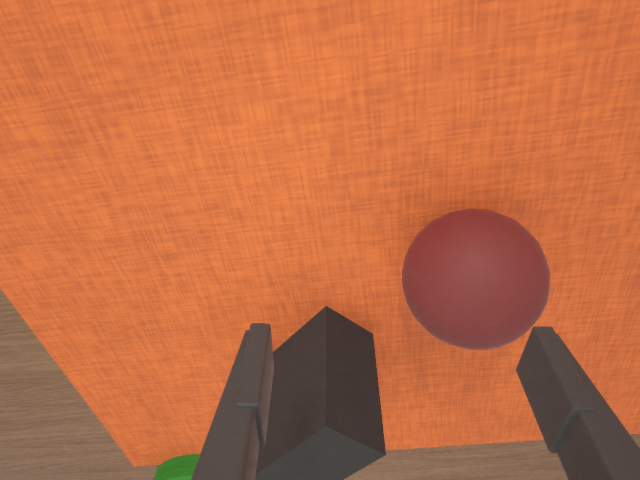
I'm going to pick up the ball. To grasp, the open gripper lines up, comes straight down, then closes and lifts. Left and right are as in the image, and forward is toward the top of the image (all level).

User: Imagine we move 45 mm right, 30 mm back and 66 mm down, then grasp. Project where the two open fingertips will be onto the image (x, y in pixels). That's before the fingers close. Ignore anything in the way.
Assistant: (388, 278) and (555, 280)

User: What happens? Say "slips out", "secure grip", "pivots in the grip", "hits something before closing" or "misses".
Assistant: secure grip

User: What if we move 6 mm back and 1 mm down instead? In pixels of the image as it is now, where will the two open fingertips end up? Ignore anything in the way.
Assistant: (274, 355) and (516, 358)

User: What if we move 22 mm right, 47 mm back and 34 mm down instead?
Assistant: (338, 358) and (518, 360)

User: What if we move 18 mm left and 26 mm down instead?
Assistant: (230, 288) and (447, 290)

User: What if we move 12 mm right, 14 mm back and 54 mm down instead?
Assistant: (314, 270) and (497, 271)
